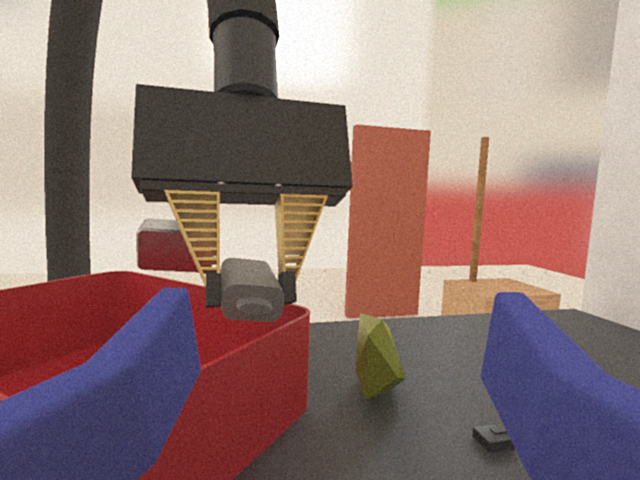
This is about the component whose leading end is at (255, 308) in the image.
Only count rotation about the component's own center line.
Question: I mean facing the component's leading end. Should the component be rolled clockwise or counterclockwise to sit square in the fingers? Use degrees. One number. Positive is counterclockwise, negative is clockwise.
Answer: 7

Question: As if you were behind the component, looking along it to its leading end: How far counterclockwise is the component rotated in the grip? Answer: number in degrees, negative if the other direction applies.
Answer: 7
